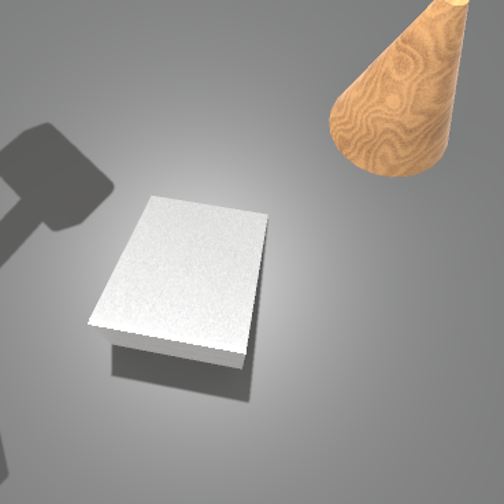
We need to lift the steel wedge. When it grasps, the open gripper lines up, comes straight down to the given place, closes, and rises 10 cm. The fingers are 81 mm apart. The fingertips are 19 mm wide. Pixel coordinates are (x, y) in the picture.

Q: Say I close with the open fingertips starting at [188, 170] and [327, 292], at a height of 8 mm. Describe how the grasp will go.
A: It slips out of the fingers as they lift.
